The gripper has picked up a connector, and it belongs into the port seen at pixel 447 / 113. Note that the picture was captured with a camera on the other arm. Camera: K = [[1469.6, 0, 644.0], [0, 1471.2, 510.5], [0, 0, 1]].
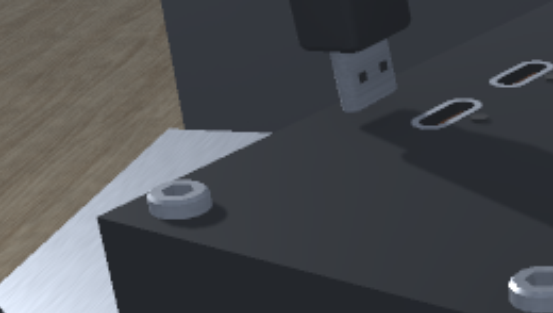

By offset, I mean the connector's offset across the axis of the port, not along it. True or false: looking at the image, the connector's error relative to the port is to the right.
False
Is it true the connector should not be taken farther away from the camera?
Yes
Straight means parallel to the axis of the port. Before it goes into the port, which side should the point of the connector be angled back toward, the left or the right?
It should be angled back toward the left.
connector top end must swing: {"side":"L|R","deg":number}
{"side":"R","deg":6}
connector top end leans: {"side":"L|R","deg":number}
{"side":"L","deg":6}
